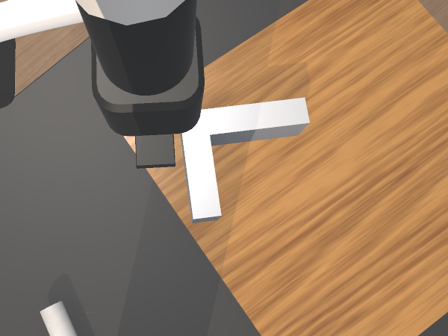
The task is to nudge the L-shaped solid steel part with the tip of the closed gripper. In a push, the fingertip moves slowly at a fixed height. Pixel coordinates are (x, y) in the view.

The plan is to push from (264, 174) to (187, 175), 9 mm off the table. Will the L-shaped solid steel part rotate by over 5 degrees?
Yes.
